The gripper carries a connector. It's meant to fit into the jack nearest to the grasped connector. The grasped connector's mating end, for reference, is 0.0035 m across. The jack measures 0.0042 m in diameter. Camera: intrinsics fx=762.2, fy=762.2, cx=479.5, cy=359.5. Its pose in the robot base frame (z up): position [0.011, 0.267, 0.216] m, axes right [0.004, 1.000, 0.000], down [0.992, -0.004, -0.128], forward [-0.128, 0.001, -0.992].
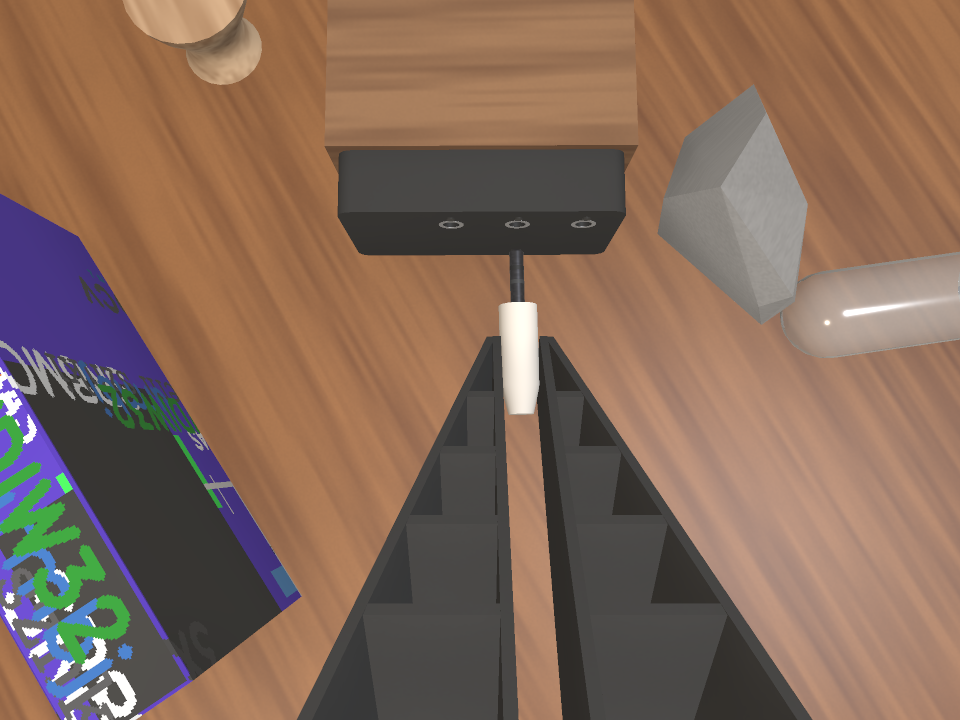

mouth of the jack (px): (517, 224)
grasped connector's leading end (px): (516, 250)
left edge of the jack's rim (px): (509, 224)
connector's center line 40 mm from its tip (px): (521, 411)
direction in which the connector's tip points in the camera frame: [-0.02, -0.99, 0.13]
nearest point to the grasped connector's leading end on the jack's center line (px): (517, 250)
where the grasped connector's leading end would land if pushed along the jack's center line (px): (515, 223)

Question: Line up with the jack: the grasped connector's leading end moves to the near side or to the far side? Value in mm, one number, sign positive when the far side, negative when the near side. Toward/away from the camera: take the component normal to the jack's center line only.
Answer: 0.6

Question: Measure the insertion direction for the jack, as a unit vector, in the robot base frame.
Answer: [-1.00, 0.00, 0.00]

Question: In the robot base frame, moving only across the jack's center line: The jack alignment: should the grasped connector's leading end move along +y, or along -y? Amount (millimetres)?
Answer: +y, 0.4 mm

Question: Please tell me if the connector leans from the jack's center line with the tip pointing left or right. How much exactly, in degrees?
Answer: left, 1 deg

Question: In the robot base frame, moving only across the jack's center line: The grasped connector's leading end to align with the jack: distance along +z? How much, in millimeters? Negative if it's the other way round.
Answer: -0.6

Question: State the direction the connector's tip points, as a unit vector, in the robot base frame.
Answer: [-1.00, -0.02, 0.00]
